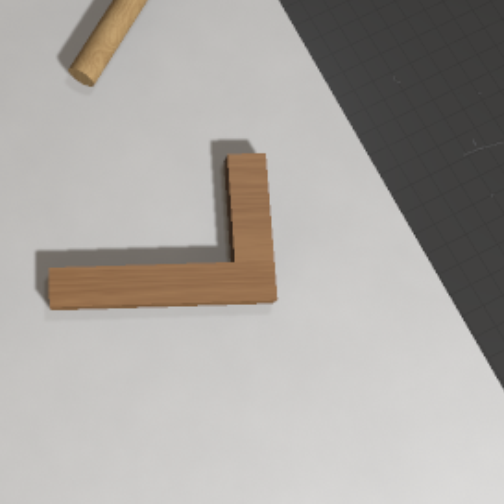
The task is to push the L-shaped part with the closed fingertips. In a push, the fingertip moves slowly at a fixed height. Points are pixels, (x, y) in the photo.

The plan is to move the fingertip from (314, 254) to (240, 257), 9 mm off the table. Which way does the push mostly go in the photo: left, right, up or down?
left

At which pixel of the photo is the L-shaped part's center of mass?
(191, 260)

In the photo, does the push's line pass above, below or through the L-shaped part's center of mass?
Through it

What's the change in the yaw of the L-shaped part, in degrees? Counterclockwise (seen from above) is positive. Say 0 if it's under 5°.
0
